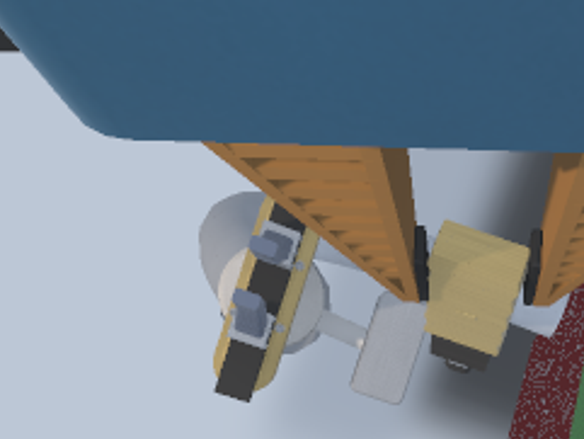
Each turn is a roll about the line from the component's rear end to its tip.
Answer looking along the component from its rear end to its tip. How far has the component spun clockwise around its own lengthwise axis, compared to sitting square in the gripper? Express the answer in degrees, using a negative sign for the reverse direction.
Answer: 17
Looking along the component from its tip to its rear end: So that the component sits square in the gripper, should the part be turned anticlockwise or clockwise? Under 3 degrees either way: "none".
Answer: clockwise
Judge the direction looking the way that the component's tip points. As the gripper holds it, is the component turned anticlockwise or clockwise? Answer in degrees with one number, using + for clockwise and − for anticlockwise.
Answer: 17
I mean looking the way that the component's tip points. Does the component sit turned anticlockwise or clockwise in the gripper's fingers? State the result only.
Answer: clockwise
